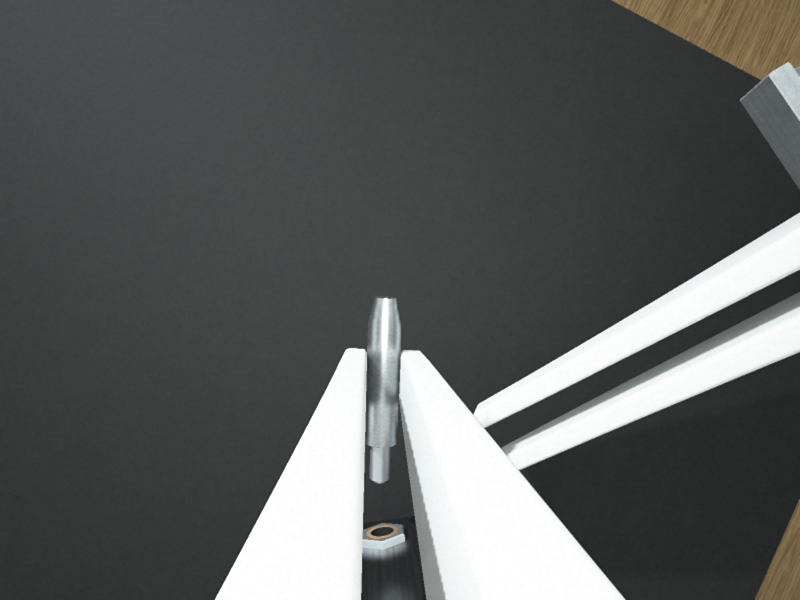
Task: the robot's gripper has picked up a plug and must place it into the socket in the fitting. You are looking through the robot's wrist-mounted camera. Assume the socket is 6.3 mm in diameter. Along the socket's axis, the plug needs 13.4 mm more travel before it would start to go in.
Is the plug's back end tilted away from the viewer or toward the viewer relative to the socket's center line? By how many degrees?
Toward, 10°
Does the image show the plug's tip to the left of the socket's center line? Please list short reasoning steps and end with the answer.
Tip at (379,480), socket at (382,531)
Gap along the axis ≈ 13.4 mm
Pushed straight in, it lands at (385,530)
Its miss has a component of 3.0 px to the right
Scale that way ≈ 3.72 px/mm
Offset = 3.0 / 3.72 = 0.8 mm
=> No
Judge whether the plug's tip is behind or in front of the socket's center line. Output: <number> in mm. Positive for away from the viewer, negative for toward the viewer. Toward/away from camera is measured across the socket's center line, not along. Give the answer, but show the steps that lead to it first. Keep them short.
Tip at (379,480), socket at (382,531)
Gap along the axis ≈ 13.4 mm
Pushed straight in, it lands at (385,530)
Its miss has a component of 1.2 px away from the viewer
Scale that way ≈ 1.44 px/mm
Offset = 1.2 / 1.44 = 0.8 mm
=> 0.8
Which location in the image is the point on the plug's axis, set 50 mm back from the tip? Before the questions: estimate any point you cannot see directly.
(386,297)
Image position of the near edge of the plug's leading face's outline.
(379,483)
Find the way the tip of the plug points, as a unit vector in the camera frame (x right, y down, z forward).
[-0.04, 0.99, 0.11]
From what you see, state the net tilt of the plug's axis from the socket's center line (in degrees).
13°
